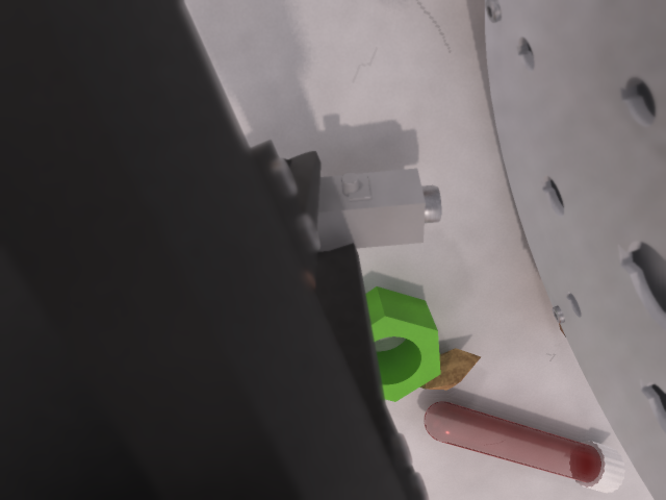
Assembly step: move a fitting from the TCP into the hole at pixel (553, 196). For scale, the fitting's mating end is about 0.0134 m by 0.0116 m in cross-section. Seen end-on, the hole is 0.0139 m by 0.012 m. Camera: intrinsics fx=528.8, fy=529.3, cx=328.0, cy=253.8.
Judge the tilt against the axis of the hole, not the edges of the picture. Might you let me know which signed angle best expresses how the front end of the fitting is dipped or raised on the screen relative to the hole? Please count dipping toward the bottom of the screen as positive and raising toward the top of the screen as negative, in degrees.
+16.1°
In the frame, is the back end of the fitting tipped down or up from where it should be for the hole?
up
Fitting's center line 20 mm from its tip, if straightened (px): (379, 226)
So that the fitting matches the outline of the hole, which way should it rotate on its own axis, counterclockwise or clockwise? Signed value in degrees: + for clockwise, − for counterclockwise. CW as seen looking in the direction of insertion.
-16.2
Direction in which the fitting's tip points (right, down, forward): [1.00, -0.08, -0.05]
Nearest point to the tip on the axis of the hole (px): (456, 232)
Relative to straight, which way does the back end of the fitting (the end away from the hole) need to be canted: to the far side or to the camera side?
Far side
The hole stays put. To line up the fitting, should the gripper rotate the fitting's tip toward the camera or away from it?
Rotate the tip 4.4° toward the camera.
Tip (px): (438, 203)
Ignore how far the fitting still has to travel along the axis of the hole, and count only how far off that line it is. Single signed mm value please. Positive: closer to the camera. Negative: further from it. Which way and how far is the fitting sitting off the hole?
-19
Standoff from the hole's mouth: 0.028 m
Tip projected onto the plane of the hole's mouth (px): (523, 171)
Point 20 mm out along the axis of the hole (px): (483, 222)
